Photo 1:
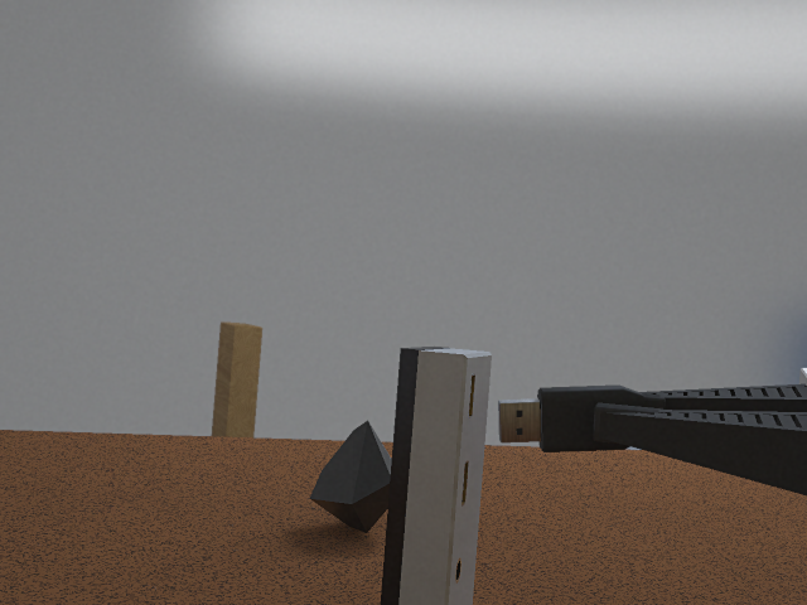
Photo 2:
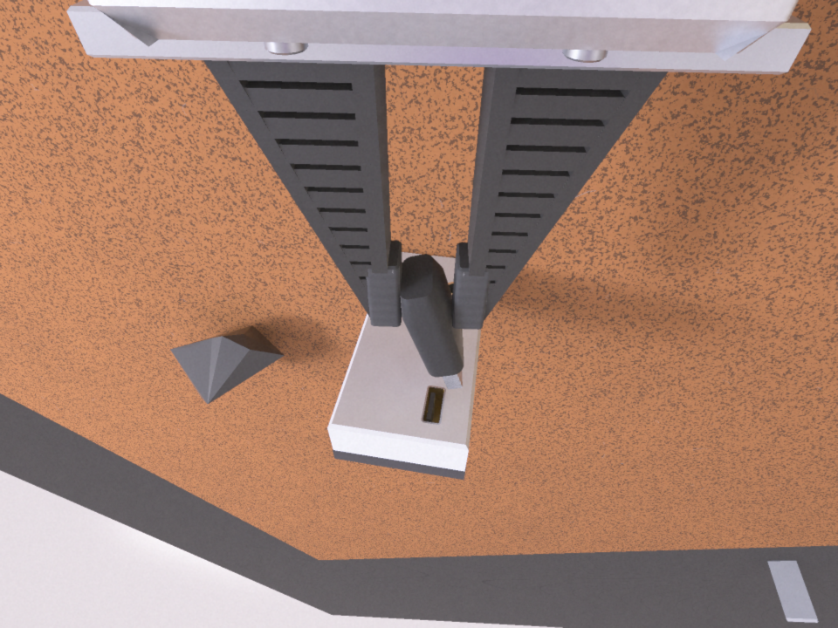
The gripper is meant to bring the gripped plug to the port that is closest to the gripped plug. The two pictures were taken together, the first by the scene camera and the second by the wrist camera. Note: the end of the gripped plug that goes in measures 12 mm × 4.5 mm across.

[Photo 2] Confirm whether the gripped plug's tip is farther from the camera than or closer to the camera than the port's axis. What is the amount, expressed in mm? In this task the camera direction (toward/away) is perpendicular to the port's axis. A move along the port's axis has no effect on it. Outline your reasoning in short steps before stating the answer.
Photo 2: tip at (454, 371), port at (433, 404)
Photo 1: tip at (499, 421), port at (471, 396)
Let g be the gap along the axis, d the offset away from photo 2's camera, and s the offset to the right in photo 2
s ≈ 5.4 mm
In photo 2 it looks 10.1 mm out along the axis: 0.54 g + 0.84 d - 0.03 s = 10.1
In photo 1 it looks 8.7 mm out along the axis: 0.98 g + 0.03 d - 0.19 s = 8.7
Solving: g = 9.7 mm, d = 6.0 mm
=> Farther, 6.0 mm
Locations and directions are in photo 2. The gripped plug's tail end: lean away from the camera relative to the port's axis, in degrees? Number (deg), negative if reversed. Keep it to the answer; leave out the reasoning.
-6
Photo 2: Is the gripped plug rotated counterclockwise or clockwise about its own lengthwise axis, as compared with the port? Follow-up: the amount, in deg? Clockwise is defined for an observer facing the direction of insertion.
Counterclockwise, 8°
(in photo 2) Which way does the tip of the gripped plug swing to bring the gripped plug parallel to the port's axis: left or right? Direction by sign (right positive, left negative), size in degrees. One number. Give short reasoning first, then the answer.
Tip at (454, 371)
30 mm back along its center line: (429, 308)
If it were straight, that would be at (462, 299)
The difference has a component of 31.9 px left
At about 4.02 px/mm, that's 31.9 / 4.02 = 7.9 mm
Its tail end leans asin(7.9 / 30) = 15° that way, so its tip points right
=> -15
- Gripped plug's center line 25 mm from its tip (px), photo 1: (584, 418)
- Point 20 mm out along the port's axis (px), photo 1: (537, 402)
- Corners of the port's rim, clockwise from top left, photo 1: (471, 375), (475, 375), (471, 415), (468, 417)
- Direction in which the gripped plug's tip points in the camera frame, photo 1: [-1.00, 0.04, 0.01]
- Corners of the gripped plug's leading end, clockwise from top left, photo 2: (446, 355), (461, 353), (462, 388), (447, 389)
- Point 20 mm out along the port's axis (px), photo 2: (436, 364)
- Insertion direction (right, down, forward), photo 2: [-0.01, 0.69, 0.73]
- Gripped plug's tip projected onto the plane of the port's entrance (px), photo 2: (452, 390)
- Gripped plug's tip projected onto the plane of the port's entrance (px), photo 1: (466, 417)
